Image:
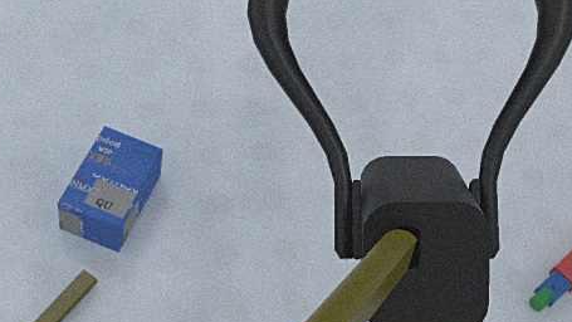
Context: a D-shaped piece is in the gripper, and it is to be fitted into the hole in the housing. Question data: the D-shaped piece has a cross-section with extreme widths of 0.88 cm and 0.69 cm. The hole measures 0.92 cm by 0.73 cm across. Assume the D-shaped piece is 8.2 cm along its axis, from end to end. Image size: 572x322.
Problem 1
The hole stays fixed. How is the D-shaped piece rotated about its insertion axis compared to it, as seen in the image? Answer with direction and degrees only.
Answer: clockwise 17 degrees

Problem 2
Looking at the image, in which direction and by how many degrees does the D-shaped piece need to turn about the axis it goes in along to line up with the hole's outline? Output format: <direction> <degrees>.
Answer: counterclockwise 17

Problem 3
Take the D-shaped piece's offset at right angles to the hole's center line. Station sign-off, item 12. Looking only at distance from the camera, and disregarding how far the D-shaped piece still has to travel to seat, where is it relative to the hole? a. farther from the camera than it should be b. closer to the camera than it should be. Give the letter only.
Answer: b

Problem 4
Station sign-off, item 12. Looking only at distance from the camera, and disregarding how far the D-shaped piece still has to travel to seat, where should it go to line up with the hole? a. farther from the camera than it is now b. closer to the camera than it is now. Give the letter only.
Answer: a

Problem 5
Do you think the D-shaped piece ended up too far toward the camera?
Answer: Yes

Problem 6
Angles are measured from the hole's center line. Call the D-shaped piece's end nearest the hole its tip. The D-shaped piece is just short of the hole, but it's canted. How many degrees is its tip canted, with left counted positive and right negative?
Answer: -20°

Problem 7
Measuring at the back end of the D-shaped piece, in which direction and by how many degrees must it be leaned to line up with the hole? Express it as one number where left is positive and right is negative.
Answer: -20°

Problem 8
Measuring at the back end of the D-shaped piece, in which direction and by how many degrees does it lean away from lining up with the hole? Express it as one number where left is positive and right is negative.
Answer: +20°

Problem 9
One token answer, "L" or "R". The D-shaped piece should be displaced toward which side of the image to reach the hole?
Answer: R
